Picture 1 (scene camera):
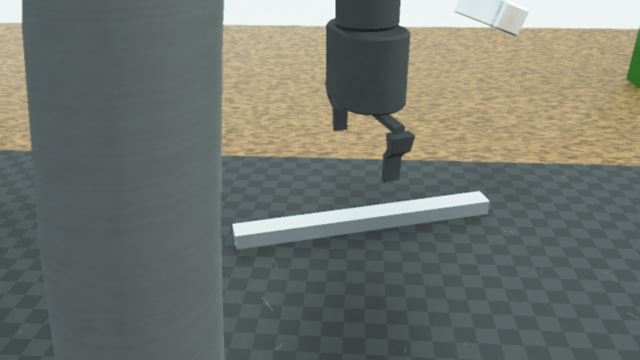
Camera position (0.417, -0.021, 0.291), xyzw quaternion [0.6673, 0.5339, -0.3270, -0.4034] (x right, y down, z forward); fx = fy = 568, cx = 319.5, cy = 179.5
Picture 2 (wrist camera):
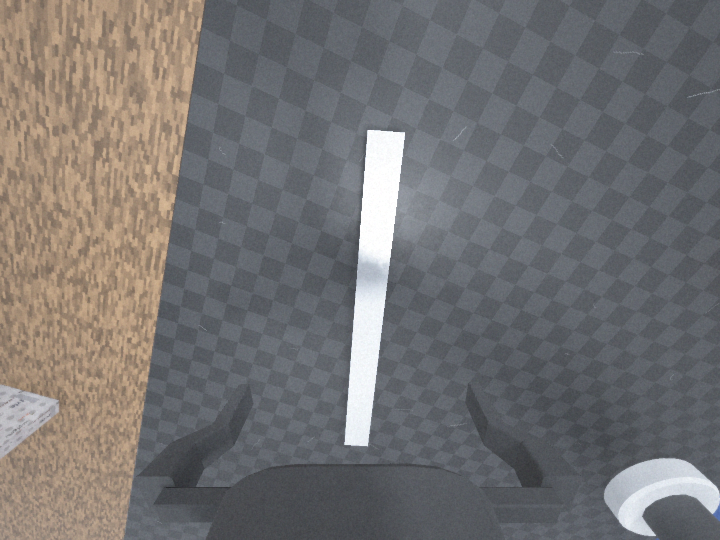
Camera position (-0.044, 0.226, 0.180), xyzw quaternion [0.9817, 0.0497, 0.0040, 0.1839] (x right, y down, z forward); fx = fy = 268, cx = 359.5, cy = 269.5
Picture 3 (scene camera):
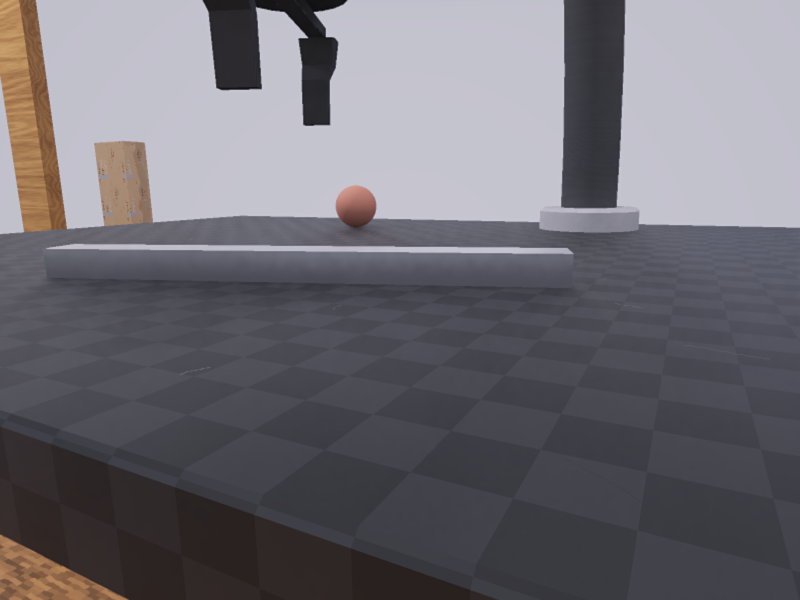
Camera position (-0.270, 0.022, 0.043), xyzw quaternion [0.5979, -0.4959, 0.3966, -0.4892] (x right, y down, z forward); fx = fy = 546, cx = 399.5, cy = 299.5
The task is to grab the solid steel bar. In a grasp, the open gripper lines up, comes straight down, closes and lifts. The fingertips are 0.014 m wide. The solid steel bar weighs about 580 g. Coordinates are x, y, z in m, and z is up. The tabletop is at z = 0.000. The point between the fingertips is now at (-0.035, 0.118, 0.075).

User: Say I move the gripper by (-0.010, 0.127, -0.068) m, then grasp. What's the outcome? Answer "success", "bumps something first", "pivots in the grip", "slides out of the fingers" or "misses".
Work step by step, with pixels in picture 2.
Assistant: Open fingertips: (269, 133) and (460, 129)
Their height above the table: 0.007 m
Way in: clear.
The fingers overlap it by 0.008 m from their tips.
Width at the pads: 0.020 m
Once gripped, the pads press on it head-on.
Weight: about 580 g
Center of mass: (367, 319), 0.123 m horizontally from the middle of where it's gripped
That's more twist than the pads can resist.
Answer: pivots in the grip
